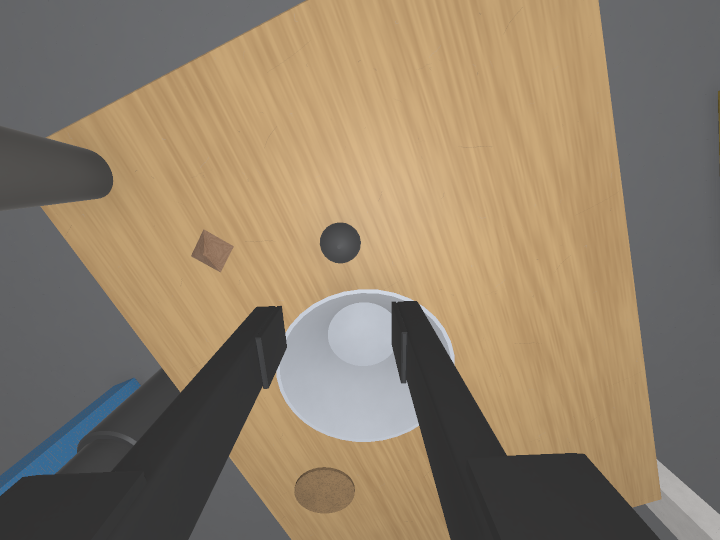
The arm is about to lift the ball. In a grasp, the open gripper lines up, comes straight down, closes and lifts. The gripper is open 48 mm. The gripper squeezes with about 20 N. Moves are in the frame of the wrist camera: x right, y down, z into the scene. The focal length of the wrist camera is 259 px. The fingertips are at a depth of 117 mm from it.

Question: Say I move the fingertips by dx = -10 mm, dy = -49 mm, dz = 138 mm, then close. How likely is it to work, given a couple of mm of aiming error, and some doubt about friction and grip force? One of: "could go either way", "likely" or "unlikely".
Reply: could go either way

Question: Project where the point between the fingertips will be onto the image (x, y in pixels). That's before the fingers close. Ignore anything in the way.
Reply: (339, 245)

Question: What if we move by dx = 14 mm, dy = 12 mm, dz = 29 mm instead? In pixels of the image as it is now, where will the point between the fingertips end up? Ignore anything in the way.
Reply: (367, 335)

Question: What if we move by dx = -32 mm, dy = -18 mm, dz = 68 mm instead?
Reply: (300, 278)

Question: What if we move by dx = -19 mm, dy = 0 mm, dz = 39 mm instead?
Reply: (312, 311)

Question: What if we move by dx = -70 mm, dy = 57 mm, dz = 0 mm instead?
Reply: (182, 451)

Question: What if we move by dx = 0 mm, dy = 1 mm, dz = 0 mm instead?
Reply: (338, 326)

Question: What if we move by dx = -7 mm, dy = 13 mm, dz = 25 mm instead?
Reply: (328, 339)

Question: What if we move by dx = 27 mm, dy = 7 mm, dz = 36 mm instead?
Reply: (389, 323)

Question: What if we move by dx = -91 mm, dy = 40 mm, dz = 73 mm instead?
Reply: (222, 357)
